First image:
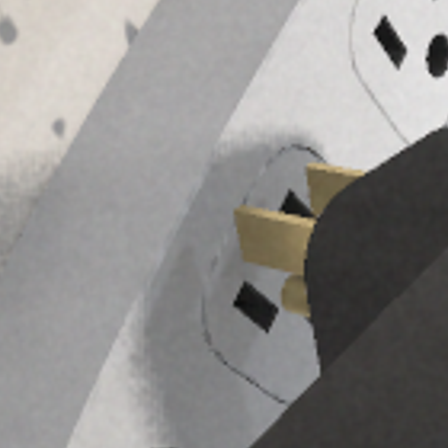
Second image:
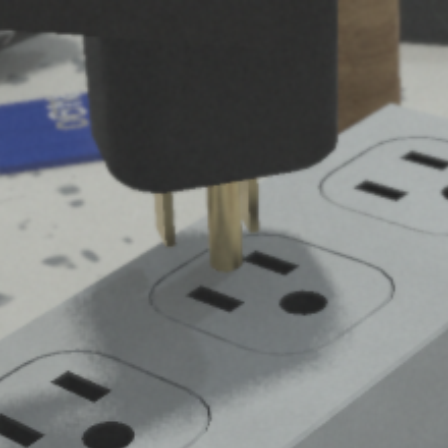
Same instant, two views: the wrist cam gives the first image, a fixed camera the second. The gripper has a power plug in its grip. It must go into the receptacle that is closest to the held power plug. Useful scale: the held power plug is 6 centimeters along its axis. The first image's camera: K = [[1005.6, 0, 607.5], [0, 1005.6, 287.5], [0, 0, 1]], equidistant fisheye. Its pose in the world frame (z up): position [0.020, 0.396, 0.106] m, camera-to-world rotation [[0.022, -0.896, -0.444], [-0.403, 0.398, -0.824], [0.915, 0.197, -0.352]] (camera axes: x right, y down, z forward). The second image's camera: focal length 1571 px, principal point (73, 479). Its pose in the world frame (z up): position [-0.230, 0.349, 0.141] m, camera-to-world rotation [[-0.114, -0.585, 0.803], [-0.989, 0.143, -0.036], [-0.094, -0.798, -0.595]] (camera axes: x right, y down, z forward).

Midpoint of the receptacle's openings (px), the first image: (298, 280)
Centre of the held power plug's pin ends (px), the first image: (282, 248)
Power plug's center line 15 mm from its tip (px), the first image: (385, 272)
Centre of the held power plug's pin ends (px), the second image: (216, 247)
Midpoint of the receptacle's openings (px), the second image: (270, 290)
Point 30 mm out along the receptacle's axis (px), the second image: (266, 94)
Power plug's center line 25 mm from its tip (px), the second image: (208, 85)
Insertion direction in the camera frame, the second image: [0.09, 0.80, 0.59]
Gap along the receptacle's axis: 4.0 mm
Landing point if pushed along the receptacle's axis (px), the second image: (217, 271)
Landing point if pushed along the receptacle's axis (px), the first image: (258, 242)
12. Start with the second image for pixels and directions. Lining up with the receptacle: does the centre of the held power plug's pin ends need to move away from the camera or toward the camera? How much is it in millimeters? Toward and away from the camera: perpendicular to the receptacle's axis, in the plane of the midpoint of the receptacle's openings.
Toward, 6.4 mm
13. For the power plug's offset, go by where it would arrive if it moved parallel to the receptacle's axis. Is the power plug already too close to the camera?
No
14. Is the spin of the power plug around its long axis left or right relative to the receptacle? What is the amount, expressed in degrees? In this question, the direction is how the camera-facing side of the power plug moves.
Left, 36°
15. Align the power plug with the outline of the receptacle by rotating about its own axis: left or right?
Right
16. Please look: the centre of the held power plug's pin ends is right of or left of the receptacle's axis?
Left
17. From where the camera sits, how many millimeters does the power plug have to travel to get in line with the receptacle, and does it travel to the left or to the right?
7.6 mm, to the right
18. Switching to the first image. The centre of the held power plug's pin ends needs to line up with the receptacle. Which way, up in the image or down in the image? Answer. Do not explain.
Down
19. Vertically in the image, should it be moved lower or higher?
Lower
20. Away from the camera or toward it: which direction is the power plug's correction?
Away from the camera.
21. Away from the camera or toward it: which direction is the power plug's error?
Toward the camera.
